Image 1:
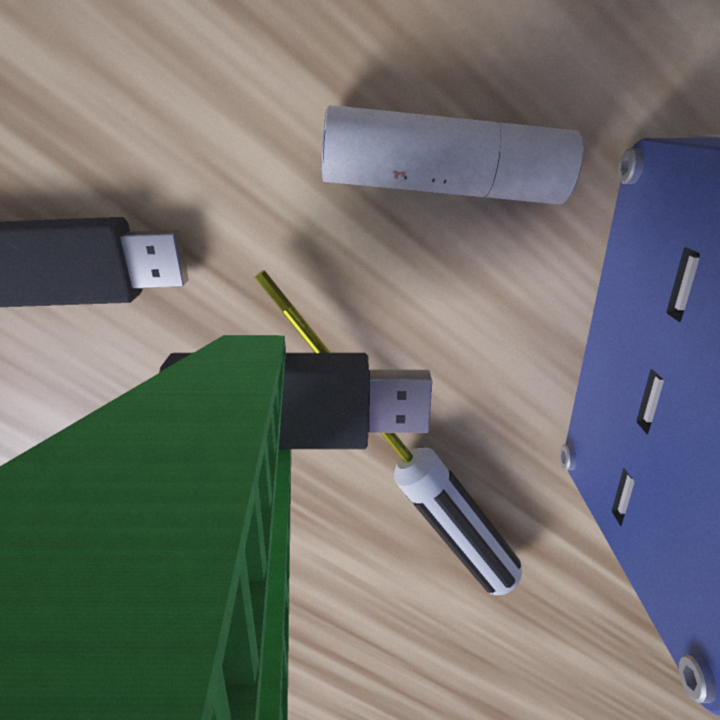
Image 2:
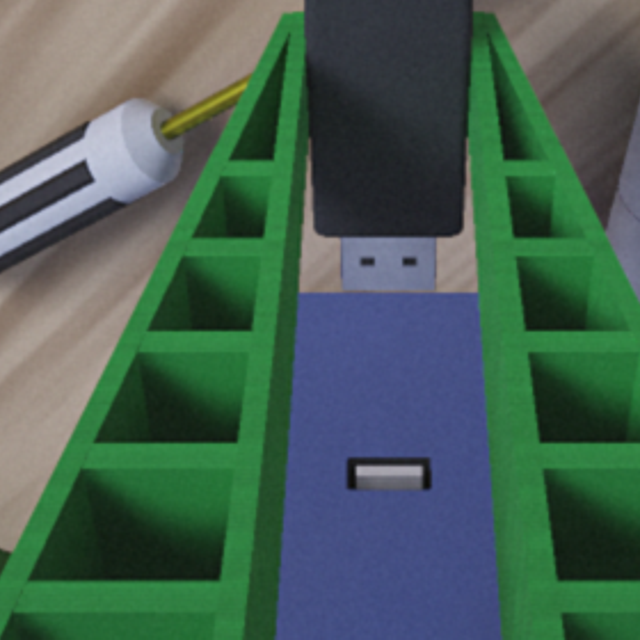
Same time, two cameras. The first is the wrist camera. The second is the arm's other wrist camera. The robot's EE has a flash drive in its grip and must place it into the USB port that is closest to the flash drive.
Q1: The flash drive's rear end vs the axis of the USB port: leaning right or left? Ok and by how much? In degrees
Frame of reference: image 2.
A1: 0°
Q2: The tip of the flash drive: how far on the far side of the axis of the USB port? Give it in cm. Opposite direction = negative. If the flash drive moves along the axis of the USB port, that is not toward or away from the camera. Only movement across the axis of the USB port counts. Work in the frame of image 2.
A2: 0.00
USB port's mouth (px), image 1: (649, 401)
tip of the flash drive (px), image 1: (429, 401)
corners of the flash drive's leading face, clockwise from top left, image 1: (429, 369), (432, 380), (428, 433), (426, 421)
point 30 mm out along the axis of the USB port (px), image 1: (496, 401)
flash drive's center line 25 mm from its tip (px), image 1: (302, 401)
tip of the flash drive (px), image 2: (388, 277)
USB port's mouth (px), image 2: (388, 473)
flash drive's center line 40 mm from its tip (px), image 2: (388, 38)
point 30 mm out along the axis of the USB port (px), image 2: (389, 342)
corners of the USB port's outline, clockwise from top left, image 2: (346, 456), (431, 456), (432, 490), (345, 490)
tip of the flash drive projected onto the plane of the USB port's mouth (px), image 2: (388, 473)
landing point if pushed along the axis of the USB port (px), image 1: (649, 402)
